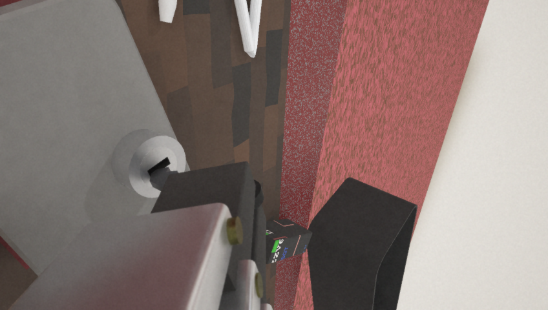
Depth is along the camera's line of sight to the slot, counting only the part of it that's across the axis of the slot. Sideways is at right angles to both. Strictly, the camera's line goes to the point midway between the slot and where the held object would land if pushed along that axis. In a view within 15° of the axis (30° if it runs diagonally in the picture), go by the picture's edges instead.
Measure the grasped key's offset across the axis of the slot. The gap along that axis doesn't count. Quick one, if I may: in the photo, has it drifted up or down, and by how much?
Down, 2.6 mm
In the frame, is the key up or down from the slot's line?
It's down from the line in the frame.
